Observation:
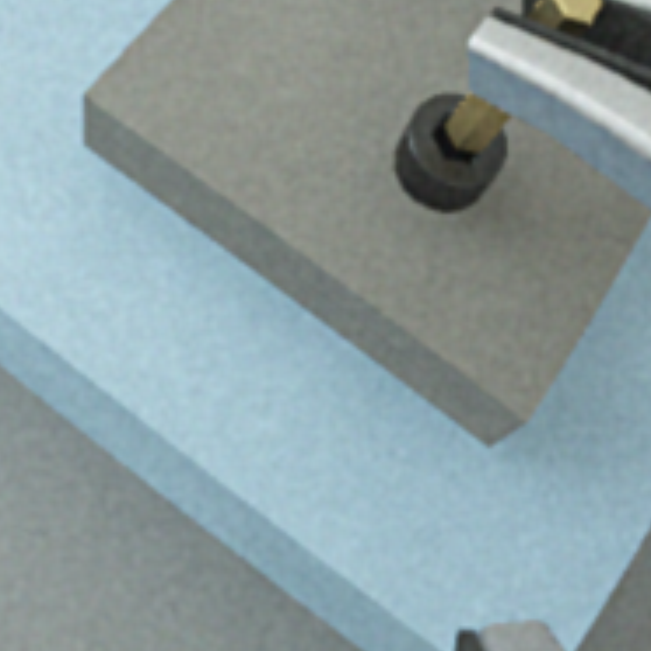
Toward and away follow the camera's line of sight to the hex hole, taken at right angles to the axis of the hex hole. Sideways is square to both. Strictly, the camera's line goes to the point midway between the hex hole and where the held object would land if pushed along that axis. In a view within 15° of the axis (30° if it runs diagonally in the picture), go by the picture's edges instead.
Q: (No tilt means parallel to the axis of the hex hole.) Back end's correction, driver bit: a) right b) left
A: b
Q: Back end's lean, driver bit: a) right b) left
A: a
